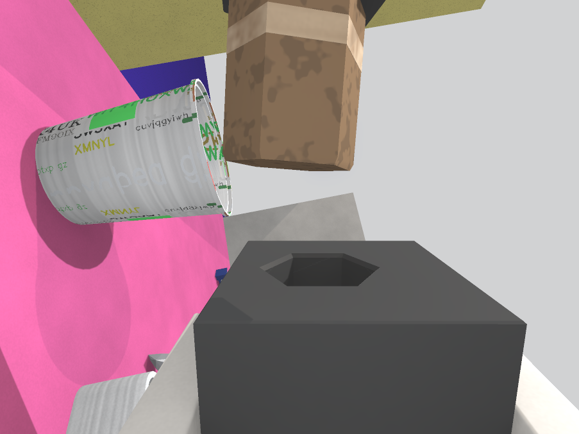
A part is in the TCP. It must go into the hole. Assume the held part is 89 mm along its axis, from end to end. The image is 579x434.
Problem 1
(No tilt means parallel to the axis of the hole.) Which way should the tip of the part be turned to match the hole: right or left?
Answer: Right

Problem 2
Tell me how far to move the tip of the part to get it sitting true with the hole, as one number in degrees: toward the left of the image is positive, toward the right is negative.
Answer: -4°

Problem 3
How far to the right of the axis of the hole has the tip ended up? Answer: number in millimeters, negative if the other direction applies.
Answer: -6.3

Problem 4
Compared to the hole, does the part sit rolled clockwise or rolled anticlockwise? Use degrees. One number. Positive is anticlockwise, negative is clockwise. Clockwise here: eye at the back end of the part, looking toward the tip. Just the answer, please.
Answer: 10

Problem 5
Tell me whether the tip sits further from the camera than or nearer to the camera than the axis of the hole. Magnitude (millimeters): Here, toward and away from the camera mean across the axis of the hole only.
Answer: 18.9 mm nearer

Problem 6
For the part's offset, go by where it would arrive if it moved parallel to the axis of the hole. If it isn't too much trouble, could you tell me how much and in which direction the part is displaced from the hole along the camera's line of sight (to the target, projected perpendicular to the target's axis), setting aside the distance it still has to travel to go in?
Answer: 18.9 mm toward the camera

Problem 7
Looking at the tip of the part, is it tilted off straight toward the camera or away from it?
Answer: Toward

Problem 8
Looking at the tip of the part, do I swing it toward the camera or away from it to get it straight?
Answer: Away

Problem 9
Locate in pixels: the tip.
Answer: (289, 166)

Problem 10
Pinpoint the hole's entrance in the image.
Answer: (319, 267)

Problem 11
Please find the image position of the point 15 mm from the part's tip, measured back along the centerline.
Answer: (295, 79)

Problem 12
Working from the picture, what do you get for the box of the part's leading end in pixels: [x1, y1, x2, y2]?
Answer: [229, 159, 348, 171]

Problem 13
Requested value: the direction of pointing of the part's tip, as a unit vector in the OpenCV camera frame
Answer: [-0.07, 0.99, 0.11]

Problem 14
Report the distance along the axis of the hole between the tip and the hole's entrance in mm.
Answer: 25.2 mm

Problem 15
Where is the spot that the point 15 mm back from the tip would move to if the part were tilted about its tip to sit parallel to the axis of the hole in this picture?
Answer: (289, 77)

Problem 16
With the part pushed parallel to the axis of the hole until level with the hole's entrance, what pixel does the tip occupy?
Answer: (290, 297)
